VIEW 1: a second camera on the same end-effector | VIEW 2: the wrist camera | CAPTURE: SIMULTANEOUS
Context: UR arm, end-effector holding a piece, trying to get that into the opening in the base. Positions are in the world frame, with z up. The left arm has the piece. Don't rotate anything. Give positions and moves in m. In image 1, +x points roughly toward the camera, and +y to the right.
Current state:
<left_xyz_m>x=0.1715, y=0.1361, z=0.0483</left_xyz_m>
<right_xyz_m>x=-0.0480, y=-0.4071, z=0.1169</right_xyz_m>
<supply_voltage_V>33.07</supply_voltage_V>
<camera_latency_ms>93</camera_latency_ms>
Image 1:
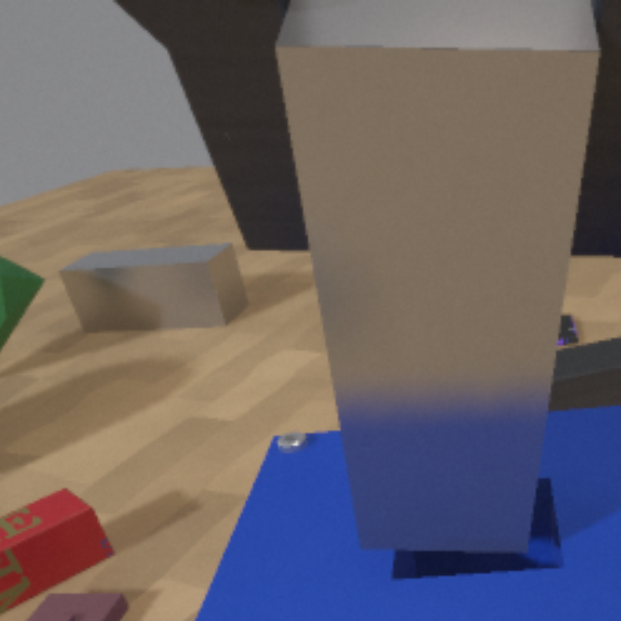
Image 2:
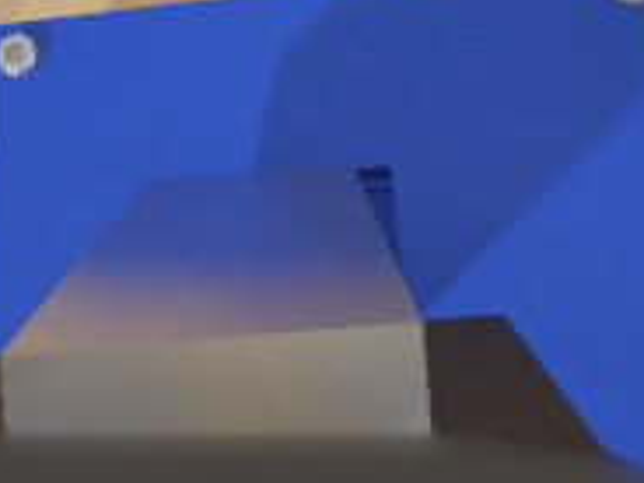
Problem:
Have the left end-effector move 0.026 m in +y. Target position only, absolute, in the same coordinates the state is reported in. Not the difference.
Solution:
x=0.1715, y=0.1621, z=0.0483
